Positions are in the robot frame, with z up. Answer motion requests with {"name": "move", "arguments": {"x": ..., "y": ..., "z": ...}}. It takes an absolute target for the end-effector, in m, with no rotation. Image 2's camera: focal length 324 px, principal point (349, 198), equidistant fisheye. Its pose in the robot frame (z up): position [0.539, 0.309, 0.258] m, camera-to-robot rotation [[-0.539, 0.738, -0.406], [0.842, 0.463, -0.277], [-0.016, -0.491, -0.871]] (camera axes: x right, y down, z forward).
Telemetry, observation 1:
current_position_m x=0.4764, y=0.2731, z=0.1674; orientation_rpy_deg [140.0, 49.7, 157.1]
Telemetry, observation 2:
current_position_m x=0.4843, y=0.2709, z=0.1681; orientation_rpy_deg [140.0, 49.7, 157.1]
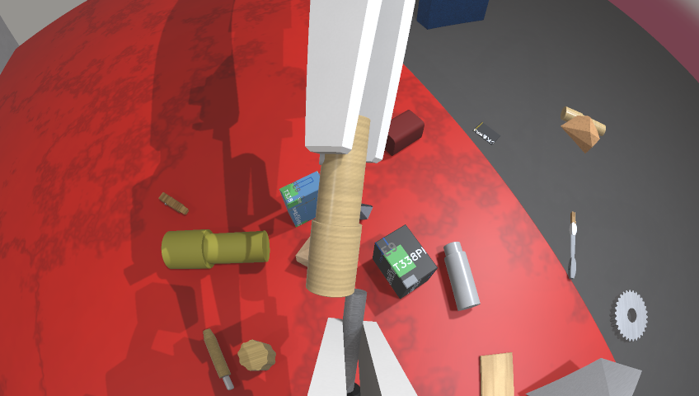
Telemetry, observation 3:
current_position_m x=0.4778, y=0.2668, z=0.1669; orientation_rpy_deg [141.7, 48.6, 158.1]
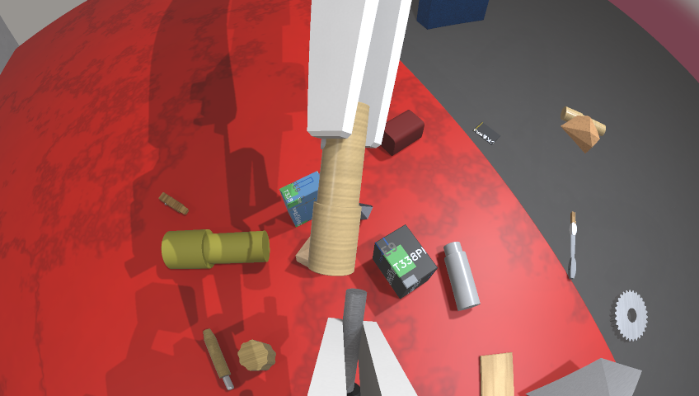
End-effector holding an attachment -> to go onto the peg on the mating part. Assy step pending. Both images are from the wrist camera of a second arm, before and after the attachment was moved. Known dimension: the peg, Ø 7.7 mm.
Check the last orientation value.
[141.7, 48.6, 158.1]

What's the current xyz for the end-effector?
x=0.4778, y=0.2668, z=0.1669
